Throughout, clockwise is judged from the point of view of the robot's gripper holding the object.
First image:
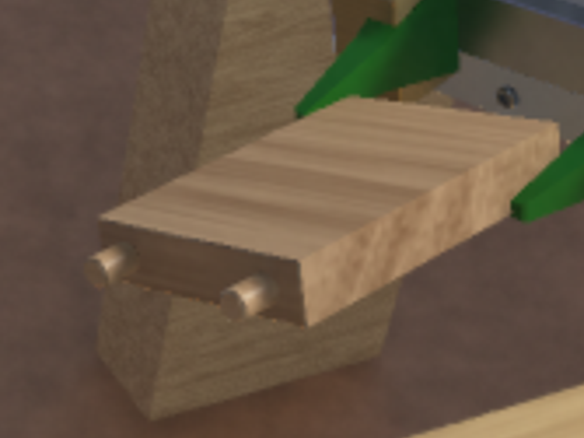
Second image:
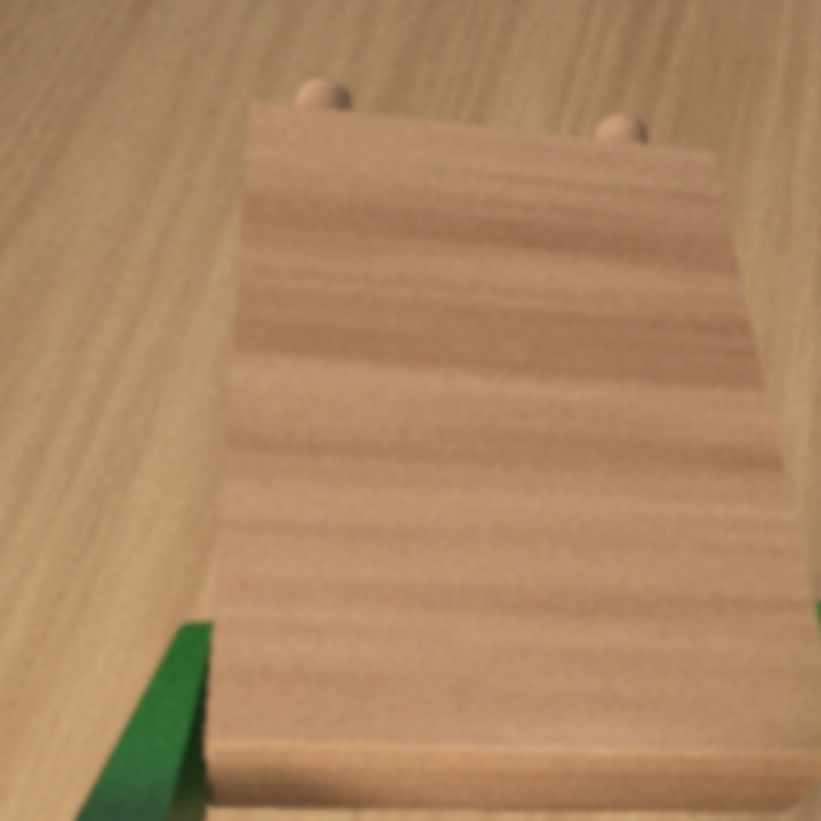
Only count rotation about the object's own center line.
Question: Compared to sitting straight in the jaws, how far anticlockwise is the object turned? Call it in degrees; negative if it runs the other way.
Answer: -12
